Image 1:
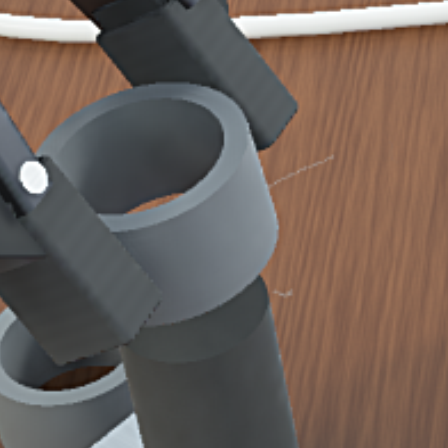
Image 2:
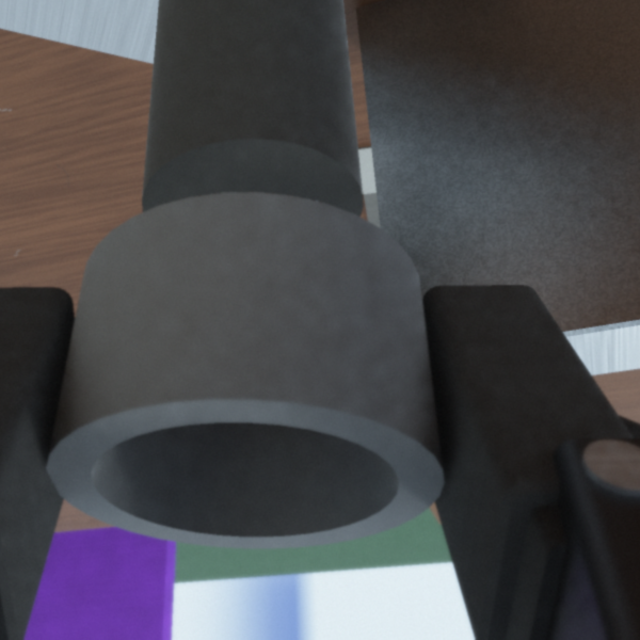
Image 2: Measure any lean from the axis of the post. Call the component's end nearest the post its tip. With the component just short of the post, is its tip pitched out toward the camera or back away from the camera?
Back away from the camera

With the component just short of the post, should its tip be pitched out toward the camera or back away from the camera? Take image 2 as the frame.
Out toward the camera

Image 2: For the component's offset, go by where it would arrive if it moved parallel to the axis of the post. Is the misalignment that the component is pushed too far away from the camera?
No

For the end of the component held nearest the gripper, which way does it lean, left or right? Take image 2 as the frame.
left
